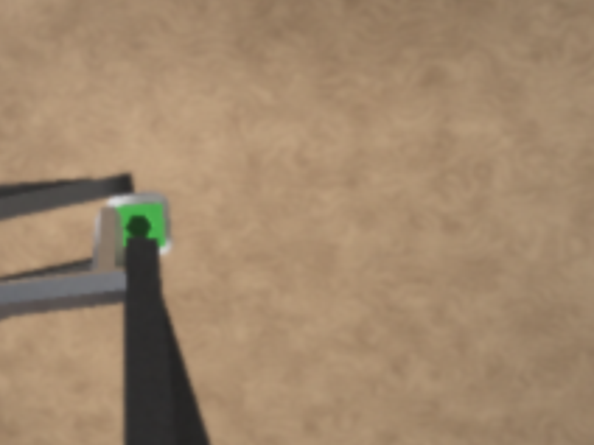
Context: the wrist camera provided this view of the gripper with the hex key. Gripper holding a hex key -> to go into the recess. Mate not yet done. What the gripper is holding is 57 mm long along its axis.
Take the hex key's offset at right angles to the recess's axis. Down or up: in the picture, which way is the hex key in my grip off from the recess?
up

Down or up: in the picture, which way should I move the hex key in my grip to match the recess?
down

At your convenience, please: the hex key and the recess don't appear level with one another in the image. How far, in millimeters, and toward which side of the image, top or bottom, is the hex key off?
Toward the top, 2.0 mm

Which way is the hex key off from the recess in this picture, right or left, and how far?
Left, 5.3 mm

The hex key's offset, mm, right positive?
-5.3 mm

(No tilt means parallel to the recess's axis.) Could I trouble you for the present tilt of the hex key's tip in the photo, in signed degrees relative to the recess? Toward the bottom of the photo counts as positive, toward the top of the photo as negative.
-7°

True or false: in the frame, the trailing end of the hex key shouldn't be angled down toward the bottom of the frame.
True

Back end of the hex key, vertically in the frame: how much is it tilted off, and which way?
7°, down
